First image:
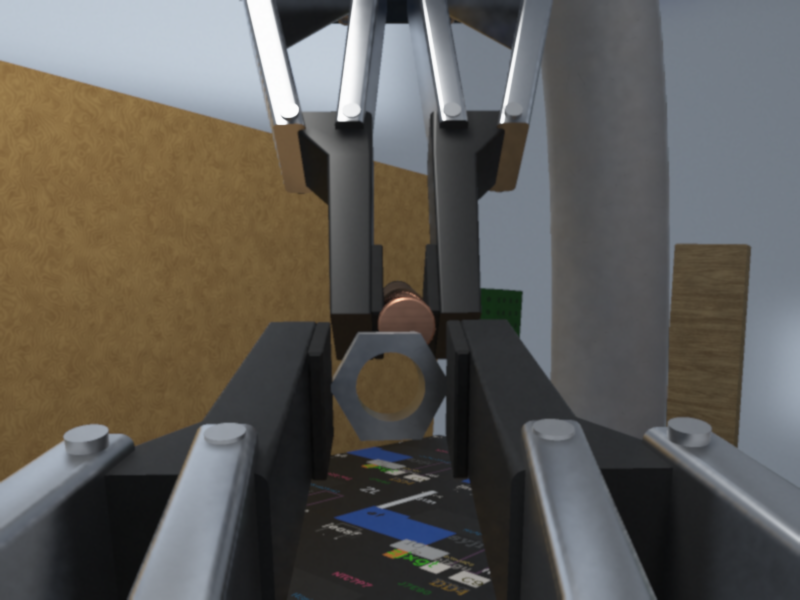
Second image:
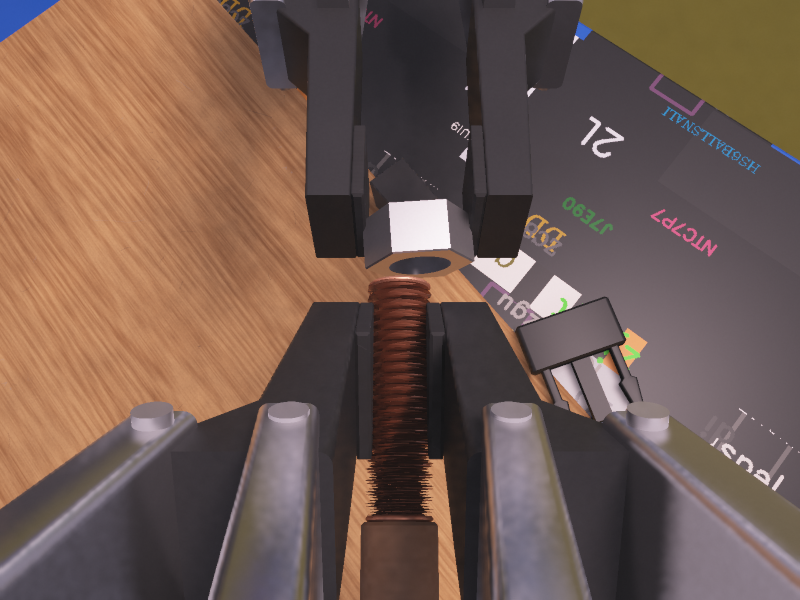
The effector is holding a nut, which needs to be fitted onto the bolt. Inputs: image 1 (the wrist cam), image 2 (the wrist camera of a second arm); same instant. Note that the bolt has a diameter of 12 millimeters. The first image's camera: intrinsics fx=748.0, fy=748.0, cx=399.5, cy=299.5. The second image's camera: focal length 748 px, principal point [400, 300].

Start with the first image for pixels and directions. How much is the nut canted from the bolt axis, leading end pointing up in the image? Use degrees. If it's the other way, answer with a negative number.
-3
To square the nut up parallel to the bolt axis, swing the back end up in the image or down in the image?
Down
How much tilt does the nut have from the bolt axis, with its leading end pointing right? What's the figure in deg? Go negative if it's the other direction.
-4
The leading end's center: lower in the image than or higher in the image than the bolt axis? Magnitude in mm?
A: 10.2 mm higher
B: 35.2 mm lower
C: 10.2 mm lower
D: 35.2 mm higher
C
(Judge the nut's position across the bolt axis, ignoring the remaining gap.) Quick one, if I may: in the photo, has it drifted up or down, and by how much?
Down, 10.2 mm
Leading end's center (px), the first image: [387, 381]
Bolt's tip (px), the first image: [406, 326]
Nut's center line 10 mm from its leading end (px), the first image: [390, 386]
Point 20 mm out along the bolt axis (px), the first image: [409, 334]
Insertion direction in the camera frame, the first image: [-0.02, -0.04, 1.00]
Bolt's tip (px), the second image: [399, 284]
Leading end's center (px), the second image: [420, 265]
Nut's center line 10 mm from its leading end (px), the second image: [416, 218]
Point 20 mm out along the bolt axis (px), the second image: [399, 186]
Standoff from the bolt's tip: 7.4 mm
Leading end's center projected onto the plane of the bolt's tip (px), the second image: [420, 300]
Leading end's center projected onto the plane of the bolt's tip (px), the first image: [387, 375]
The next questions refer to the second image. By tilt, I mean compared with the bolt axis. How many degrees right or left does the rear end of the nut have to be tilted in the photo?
4° right.
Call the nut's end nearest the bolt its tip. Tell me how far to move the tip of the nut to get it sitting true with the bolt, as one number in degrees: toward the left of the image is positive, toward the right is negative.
4°
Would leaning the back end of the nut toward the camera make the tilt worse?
Yes
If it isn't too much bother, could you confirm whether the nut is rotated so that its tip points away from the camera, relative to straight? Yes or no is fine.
Yes
